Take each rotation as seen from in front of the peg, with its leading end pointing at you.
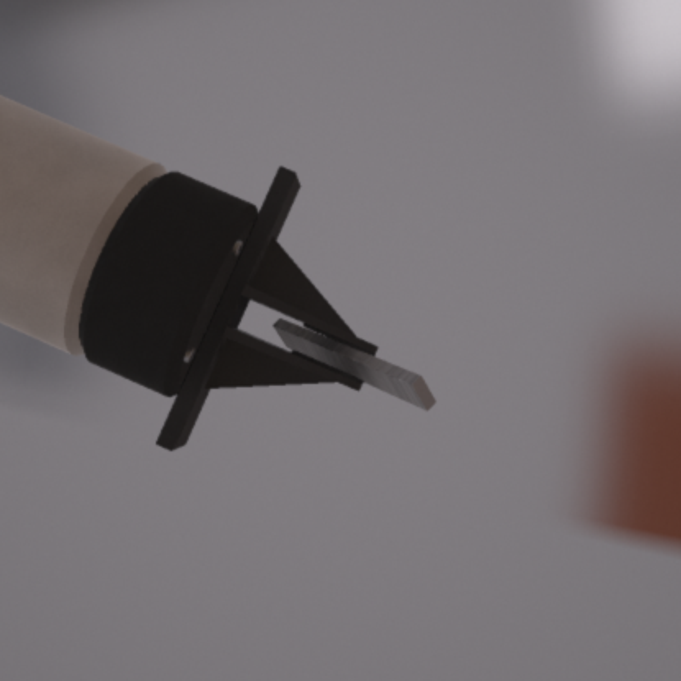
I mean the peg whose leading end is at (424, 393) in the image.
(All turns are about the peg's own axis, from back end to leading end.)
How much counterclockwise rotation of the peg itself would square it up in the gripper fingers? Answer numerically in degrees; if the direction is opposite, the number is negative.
28
